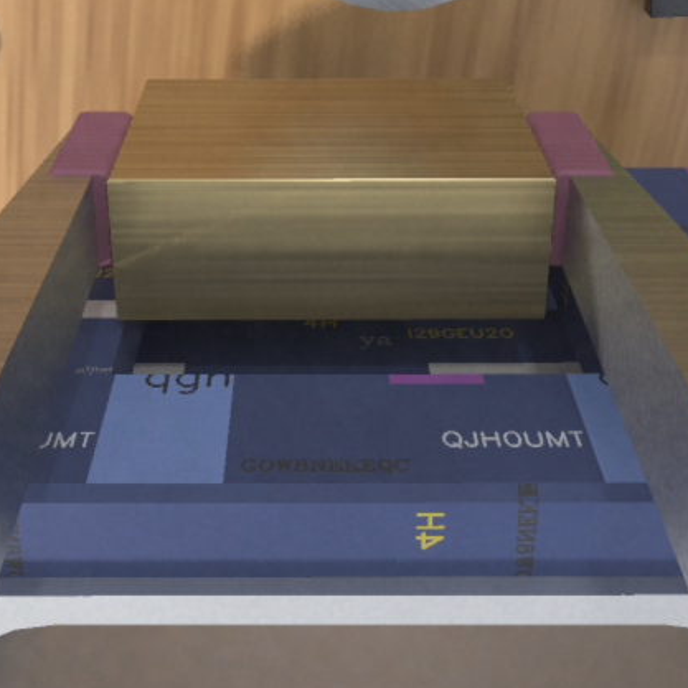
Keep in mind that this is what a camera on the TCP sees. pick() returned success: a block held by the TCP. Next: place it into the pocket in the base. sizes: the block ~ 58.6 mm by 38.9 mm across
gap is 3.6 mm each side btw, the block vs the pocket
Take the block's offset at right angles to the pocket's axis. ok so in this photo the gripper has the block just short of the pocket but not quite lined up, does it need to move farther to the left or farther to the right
farther to the right
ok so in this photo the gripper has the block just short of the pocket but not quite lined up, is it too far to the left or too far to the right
too far to the left
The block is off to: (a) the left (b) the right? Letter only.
a
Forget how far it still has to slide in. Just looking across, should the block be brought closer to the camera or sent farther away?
closer
